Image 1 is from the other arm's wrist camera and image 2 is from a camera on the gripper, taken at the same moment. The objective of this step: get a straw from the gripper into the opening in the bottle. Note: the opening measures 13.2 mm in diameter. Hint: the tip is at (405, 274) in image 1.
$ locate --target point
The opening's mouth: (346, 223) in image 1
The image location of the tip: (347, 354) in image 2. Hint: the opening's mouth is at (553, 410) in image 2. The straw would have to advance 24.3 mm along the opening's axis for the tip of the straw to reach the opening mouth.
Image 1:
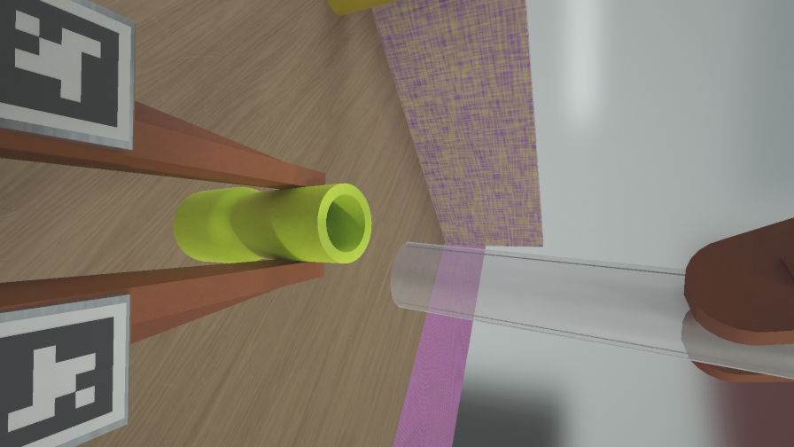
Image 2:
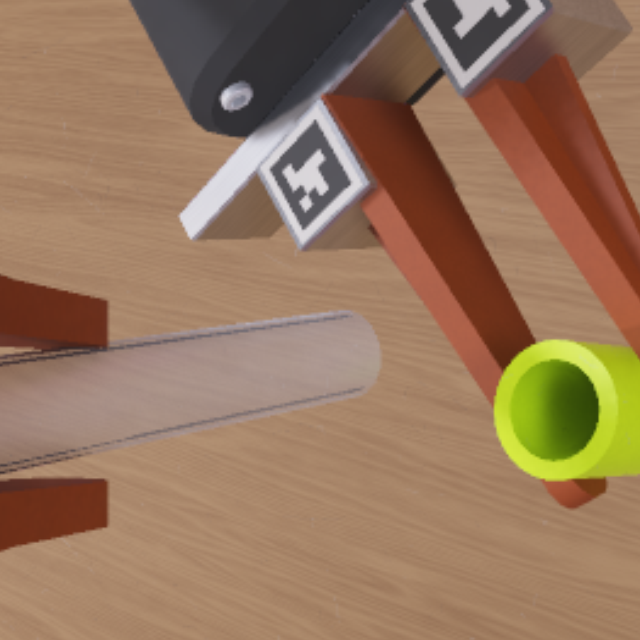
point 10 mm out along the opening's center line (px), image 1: (382, 222)
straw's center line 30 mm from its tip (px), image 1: (613, 303)
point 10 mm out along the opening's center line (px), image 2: (509, 409)
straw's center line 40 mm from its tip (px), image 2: (74, 401)
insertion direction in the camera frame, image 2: [0.71, 0.00, 0.70]
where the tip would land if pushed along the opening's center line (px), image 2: (464, 361)
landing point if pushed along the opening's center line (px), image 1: (304, 267)

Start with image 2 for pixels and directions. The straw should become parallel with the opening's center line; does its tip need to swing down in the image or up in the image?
down

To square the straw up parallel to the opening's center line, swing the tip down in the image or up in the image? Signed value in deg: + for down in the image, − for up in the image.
9

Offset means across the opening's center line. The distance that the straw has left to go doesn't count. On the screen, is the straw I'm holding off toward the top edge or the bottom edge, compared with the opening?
top

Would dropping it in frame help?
Yes

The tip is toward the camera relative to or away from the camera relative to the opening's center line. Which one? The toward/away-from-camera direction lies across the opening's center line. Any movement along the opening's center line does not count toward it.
away

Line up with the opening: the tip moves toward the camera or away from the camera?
toward
